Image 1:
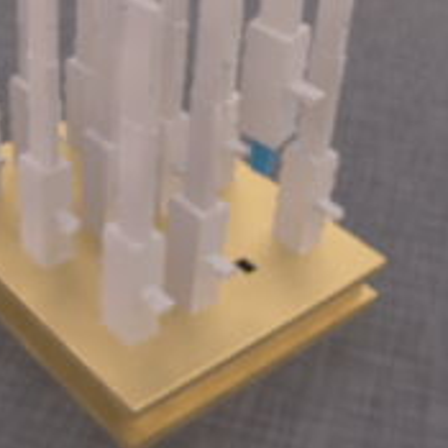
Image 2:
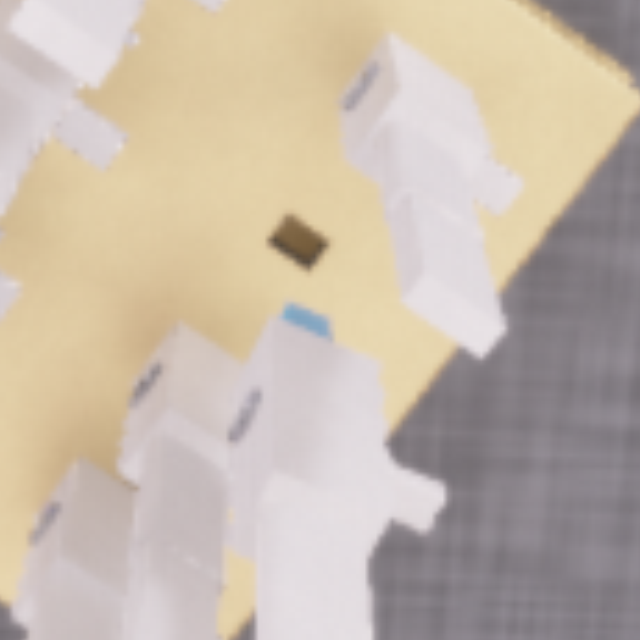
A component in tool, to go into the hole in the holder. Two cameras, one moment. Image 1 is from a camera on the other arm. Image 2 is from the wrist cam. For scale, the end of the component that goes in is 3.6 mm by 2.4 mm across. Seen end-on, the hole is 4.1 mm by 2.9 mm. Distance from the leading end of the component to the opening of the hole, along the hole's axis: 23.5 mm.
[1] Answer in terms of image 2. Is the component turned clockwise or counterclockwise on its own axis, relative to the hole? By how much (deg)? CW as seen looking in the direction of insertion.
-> Unclear from this view: probably between 6° clockwise and 25° counterclockwise. I'd look again from closer, or from another side.
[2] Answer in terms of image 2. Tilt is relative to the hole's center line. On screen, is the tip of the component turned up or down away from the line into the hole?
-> up
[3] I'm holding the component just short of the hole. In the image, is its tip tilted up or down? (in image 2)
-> Up
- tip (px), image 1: (260, 170)
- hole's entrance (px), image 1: (245, 265)
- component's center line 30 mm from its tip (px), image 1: (277, 37)
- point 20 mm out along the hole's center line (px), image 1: (257, 185)
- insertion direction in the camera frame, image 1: [-0.05, 0.78, 0.63]
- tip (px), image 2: (303, 321)
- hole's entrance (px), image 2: (298, 242)
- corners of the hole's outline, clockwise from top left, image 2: (288, 215), (328, 242), (308, 269), (268, 242)
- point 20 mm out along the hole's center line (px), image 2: (300, 307)
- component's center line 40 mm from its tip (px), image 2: (313, 594)
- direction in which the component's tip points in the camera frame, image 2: [-0.04, -0.52, 0.85]
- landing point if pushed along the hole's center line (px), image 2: (301, 243)
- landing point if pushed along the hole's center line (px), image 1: (246, 266)
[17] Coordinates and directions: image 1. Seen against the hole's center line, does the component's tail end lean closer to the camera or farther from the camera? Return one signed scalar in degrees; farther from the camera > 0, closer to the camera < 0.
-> -9
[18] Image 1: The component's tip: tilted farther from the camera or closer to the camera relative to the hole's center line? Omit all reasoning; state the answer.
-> farther
